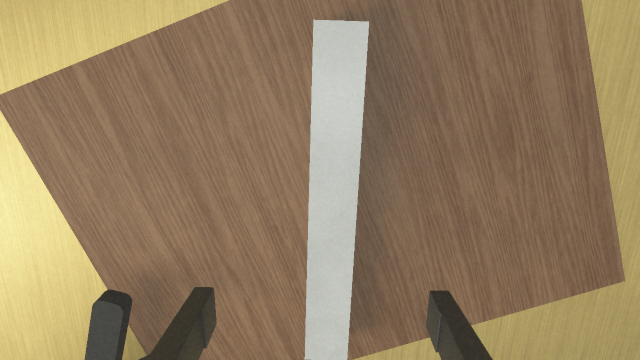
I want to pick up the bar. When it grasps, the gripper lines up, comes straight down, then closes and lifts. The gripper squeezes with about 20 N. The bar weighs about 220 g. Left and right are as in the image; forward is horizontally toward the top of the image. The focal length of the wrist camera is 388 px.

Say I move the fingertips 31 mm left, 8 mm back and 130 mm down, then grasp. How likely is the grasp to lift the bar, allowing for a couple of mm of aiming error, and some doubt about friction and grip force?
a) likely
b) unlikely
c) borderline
b

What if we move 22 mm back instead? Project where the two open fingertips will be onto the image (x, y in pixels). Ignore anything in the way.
[219, 353] and [423, 357]

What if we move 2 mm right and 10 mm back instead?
[223, 327] and [431, 330]

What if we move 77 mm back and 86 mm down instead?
[260, 326] and [384, 328]
